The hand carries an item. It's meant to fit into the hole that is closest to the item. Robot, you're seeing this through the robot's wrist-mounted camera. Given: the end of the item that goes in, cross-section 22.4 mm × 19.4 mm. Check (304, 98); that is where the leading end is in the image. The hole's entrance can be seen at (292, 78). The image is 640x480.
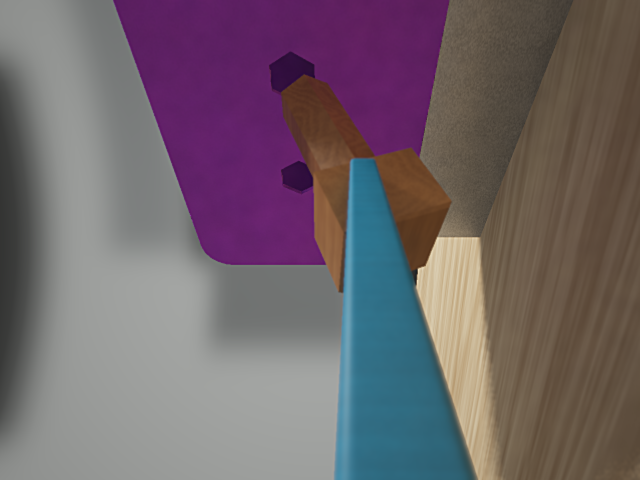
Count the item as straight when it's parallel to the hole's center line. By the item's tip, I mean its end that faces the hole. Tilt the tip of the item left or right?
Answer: Right
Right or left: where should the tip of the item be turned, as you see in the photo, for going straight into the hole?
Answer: right
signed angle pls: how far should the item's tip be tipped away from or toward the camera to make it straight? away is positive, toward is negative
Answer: +4°
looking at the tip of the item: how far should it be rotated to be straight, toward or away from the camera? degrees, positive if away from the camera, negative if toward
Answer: +4°
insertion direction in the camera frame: [0.02, -0.72, 0.69]
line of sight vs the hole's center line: 24°
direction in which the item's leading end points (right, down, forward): [-0.34, -0.76, 0.56]
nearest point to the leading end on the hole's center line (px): (289, 98)
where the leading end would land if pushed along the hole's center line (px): (305, 78)
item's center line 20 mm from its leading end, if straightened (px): (301, 123)
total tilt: 22°
